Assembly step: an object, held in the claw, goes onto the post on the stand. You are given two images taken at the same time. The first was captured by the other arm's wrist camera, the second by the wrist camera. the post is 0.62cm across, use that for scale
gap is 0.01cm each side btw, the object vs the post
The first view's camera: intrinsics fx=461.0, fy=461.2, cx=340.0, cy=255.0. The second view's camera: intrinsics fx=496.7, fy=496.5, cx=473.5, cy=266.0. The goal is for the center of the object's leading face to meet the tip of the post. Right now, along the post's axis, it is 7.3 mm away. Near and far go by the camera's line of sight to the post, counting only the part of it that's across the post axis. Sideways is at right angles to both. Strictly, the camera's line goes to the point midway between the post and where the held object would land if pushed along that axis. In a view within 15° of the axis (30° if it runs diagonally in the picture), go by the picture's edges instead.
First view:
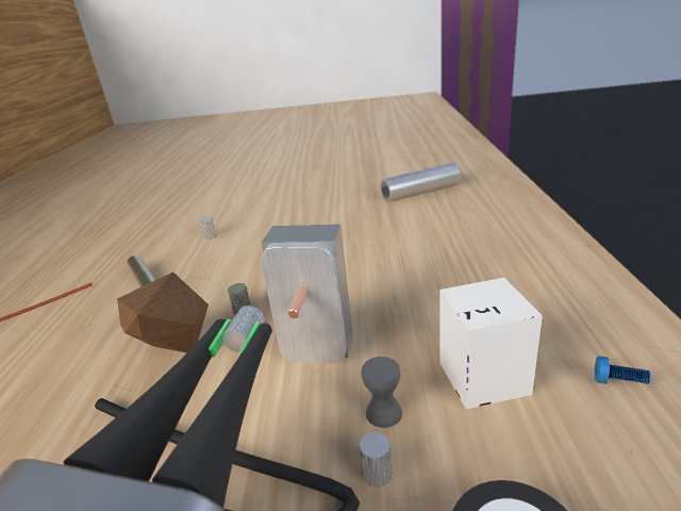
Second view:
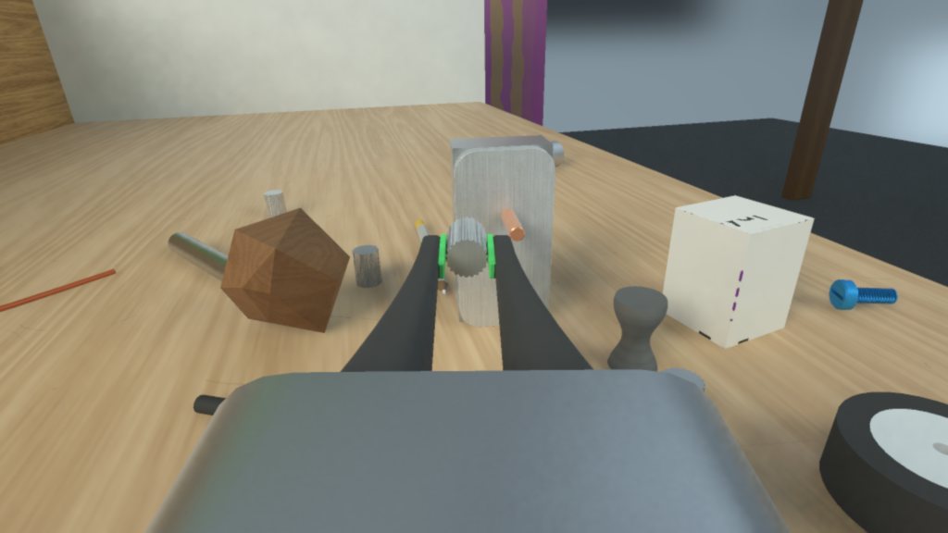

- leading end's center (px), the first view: (251, 316)
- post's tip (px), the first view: (293, 314)
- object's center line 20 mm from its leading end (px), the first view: (236, 340)
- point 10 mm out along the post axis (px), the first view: (288, 325)
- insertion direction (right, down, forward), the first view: [0.16, -0.48, 0.86]
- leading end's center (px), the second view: (466, 234)
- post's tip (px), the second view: (517, 234)
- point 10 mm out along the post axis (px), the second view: (522, 243)
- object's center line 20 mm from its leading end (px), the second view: (466, 257)
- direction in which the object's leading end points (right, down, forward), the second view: [-0.02, -0.45, 0.89]
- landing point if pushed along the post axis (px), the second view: (465, 228)
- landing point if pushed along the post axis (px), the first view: (255, 308)

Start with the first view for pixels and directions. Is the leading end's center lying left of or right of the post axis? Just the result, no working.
left

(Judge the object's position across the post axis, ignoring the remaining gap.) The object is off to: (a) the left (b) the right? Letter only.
a

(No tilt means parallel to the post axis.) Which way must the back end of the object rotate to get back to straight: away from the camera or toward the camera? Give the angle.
Toward the camera, 4°

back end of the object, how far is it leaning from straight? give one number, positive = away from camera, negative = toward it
+4°

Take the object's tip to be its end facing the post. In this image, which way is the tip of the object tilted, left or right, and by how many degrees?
Right, 3 degrees
